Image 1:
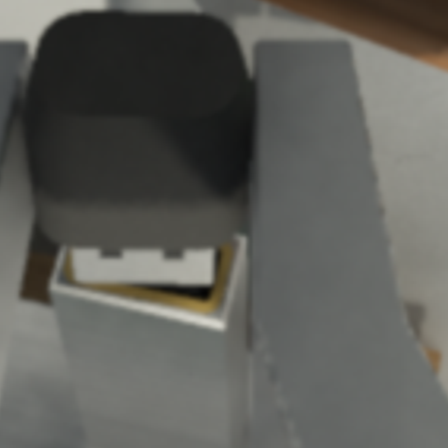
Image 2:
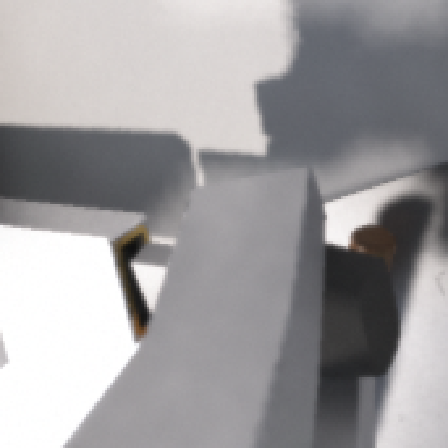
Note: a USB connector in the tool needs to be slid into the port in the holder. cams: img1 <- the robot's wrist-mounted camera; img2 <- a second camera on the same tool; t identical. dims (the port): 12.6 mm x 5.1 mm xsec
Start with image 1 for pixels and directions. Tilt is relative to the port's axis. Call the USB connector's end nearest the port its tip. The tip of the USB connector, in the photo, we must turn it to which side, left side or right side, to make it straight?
right
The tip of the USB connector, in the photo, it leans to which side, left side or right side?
left
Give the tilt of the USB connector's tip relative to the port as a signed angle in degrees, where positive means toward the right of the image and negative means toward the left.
-2°
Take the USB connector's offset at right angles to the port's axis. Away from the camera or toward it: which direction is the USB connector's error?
Toward the camera.
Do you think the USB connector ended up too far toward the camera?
Yes
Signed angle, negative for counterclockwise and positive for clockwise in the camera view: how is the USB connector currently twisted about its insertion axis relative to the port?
-13°
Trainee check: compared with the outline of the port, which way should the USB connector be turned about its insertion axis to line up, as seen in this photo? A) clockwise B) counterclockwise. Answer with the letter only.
A
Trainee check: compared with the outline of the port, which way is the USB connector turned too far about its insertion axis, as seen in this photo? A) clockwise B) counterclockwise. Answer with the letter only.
B
